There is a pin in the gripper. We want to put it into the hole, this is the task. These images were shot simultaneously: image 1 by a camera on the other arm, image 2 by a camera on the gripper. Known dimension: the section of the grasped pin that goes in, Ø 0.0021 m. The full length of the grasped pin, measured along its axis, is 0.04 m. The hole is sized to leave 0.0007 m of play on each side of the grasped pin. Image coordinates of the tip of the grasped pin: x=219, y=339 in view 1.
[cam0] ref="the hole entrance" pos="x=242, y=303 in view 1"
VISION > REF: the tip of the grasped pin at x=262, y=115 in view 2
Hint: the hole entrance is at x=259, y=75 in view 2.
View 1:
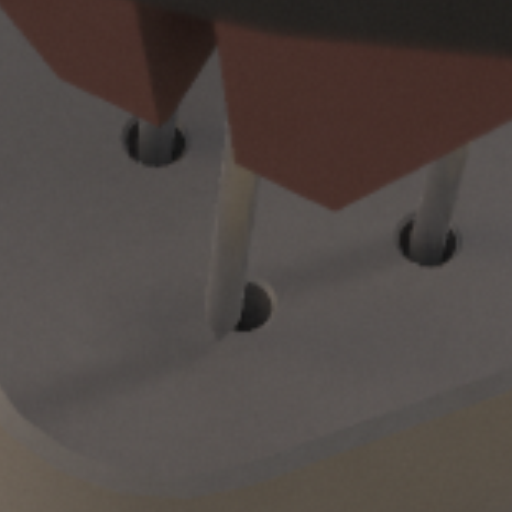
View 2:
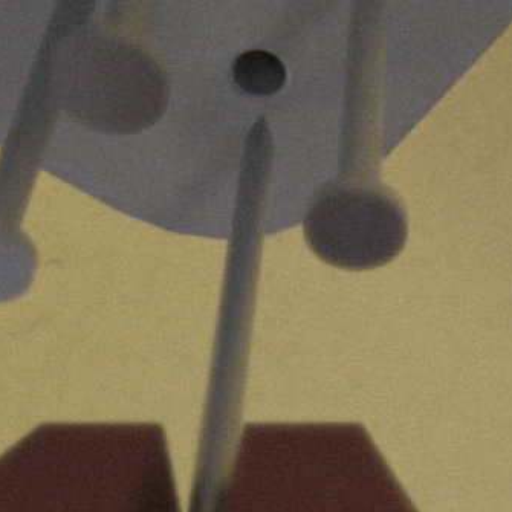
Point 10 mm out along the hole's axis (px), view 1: x=257, y=210
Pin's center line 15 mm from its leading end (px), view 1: x=236, y=206
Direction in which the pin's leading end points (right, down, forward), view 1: [-0.16, 0.39, 0.91]
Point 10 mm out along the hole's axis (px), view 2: x=244, y=172
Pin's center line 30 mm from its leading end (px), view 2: x=212, y=487
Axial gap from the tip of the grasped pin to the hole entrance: 0.2 mm
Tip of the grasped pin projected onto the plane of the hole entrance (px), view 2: x=262, y=114
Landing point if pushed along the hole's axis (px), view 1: x=219, y=340

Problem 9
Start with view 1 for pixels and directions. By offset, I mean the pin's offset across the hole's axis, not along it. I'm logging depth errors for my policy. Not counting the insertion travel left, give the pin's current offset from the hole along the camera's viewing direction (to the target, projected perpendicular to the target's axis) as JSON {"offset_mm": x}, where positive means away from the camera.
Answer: {"offset_mm": -2.8}

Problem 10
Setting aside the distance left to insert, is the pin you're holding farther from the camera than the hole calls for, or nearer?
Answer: Nearer

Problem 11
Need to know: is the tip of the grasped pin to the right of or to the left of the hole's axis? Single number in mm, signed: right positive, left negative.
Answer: -1.0

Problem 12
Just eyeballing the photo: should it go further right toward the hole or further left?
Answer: It should go further right.
